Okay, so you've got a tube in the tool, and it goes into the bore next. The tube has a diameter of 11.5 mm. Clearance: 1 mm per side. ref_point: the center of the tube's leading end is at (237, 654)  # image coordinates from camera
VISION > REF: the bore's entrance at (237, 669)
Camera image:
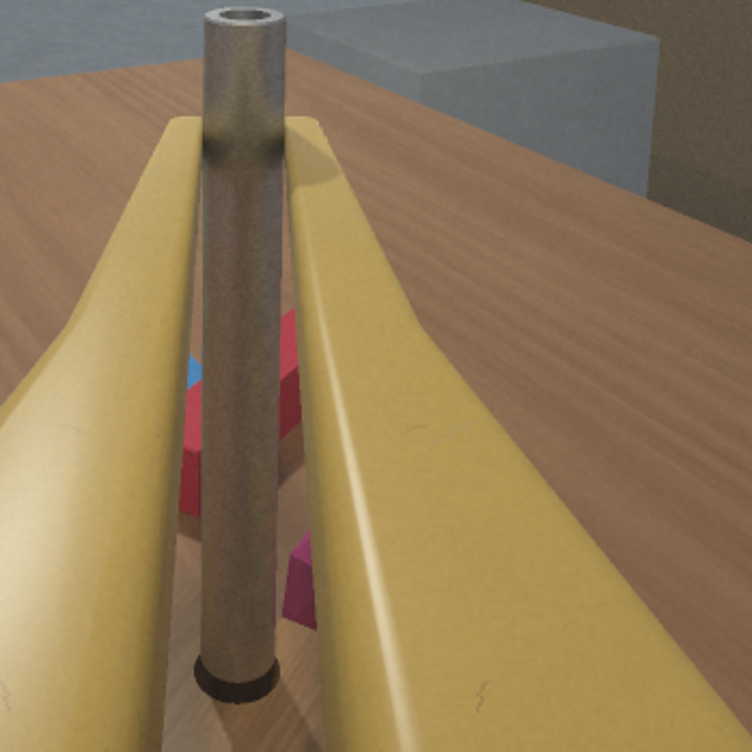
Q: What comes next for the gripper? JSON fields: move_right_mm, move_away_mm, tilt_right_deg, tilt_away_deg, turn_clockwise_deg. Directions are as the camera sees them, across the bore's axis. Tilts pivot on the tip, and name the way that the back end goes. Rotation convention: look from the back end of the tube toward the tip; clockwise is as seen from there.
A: {"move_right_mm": -0.1, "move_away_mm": 0.0, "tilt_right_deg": 0, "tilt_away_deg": 0, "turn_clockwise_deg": 0}
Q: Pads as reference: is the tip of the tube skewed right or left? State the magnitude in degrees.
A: Left, 1°
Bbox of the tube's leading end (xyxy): [201, 627, 274, 682]
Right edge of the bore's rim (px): (280, 670)
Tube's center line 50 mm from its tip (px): (241, 357)
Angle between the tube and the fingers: 96°
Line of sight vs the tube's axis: 49°
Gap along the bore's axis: 2.8 mm
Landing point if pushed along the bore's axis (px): (237, 669)
